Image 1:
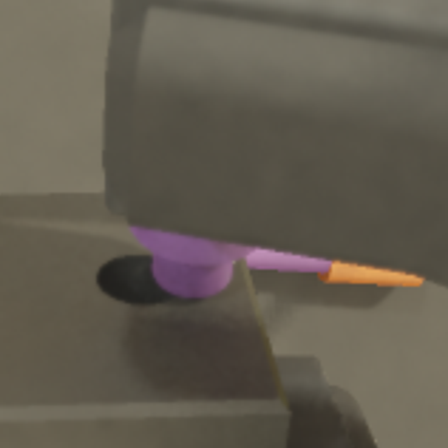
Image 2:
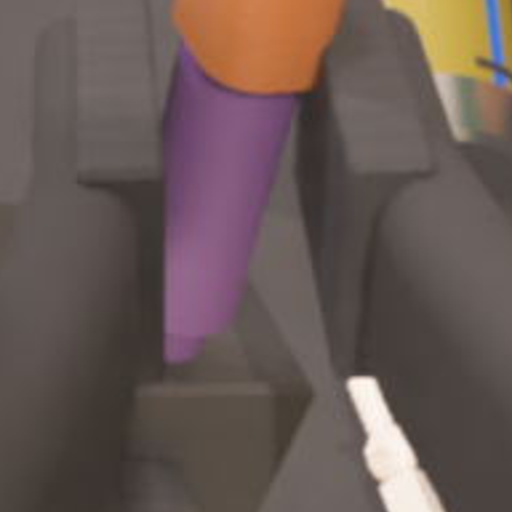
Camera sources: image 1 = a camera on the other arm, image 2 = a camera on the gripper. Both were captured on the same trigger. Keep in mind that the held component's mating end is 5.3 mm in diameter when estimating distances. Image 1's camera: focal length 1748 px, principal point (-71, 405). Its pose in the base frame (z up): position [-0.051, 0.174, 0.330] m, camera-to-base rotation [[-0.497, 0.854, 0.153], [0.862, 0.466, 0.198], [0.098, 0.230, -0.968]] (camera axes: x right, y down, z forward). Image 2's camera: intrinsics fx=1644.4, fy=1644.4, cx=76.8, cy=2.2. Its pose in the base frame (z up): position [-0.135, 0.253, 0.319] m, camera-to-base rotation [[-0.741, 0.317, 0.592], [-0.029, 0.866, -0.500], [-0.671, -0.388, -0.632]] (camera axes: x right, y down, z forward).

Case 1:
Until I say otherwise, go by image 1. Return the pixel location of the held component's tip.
(191, 272)

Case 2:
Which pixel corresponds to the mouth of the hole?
(140, 279)

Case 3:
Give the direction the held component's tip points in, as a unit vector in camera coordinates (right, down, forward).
[0.02, 0.69, 0.73]

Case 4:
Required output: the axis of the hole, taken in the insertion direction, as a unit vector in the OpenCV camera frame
[0.02, 0.78, 0.62]

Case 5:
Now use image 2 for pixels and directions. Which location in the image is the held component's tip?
(169, 340)

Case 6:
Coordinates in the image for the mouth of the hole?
(163, 325)

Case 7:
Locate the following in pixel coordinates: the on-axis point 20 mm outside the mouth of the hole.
(240, 140)

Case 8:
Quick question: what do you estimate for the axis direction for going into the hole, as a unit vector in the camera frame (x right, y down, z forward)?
[-0.29, 0.84, 0.46]

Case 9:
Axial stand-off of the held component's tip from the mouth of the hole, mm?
1.2 mm

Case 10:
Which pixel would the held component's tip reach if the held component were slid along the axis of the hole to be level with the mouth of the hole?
(164, 351)

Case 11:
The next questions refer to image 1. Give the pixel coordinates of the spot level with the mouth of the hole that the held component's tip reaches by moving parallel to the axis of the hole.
(190, 287)

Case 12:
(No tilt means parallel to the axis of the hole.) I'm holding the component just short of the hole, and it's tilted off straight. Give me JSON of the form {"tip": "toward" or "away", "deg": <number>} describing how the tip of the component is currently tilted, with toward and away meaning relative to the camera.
{"tip": "away", "deg": 8}

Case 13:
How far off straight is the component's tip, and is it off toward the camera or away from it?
8°, away from the camera

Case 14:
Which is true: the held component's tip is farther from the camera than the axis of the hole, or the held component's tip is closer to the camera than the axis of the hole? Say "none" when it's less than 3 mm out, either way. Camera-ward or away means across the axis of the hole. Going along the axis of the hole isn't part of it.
none

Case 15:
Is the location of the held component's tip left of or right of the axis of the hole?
right
